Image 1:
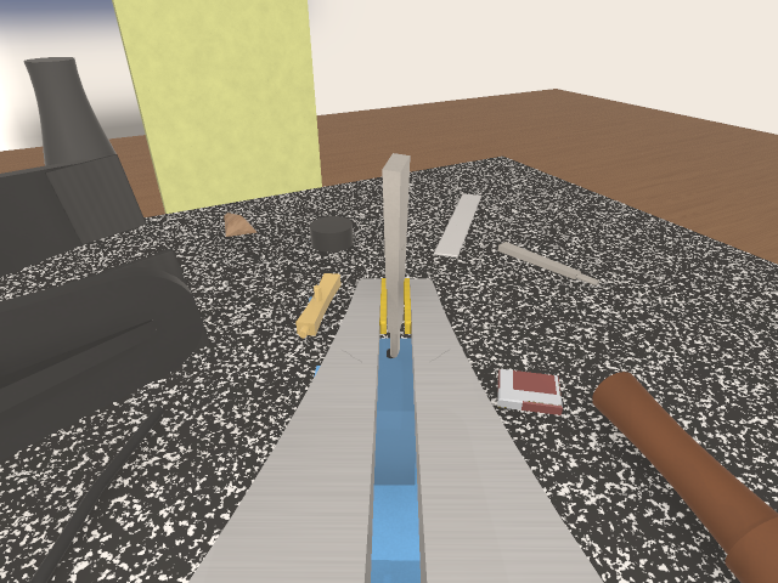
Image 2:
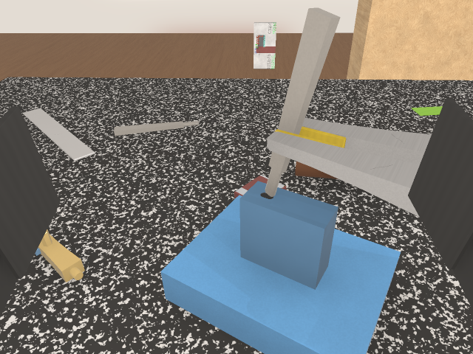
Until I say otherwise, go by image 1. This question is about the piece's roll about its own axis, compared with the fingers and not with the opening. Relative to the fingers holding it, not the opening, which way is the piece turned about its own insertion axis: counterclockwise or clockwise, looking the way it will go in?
Clockwise
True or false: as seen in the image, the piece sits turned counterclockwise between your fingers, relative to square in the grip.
False
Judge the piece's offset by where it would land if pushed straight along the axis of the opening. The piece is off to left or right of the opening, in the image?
Right
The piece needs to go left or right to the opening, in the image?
Left
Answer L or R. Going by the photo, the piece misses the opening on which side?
R
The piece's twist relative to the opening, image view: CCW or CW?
CW
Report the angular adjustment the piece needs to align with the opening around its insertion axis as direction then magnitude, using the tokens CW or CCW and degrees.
CCW 17
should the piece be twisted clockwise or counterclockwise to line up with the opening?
counterclockwise
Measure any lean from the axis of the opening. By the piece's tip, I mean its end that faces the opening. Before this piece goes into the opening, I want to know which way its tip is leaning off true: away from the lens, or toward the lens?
Away from the lens
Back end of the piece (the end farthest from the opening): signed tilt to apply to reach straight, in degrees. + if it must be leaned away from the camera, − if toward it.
12°
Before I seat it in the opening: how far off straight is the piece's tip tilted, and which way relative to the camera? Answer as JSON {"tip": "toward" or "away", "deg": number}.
{"tip": "away", "deg": 12}
